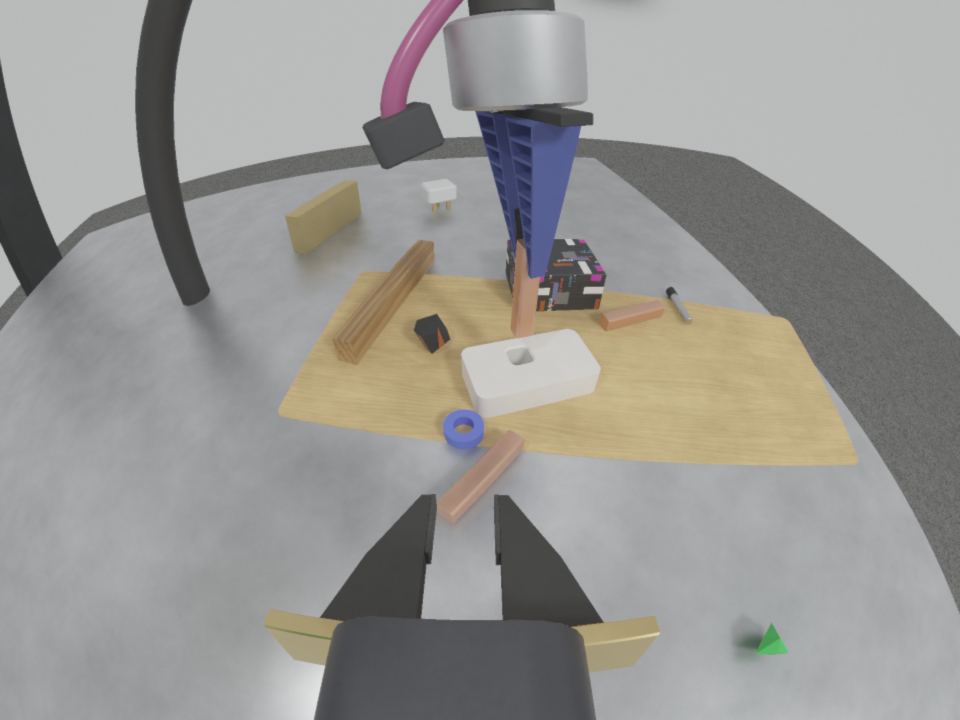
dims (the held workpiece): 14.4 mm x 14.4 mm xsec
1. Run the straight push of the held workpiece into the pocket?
Yes. It's lined up and straight, so slide it straight in.
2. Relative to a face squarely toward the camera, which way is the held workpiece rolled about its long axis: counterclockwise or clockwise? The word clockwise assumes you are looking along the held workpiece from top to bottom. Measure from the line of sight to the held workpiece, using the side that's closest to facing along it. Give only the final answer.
Counterclockwise
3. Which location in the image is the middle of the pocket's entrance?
(519, 354)
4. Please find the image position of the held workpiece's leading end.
(521, 331)
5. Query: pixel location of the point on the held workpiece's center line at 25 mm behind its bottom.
(524, 304)
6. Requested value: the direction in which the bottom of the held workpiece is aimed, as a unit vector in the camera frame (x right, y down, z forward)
[-0.01, 0.72, 0.70]
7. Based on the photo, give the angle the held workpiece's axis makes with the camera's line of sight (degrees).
50
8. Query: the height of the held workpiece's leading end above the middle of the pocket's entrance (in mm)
24.7
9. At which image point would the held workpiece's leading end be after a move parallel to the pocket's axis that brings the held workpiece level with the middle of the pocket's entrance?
(519, 355)
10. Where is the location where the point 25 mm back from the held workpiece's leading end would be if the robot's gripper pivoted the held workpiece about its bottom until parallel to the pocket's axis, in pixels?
(524, 304)
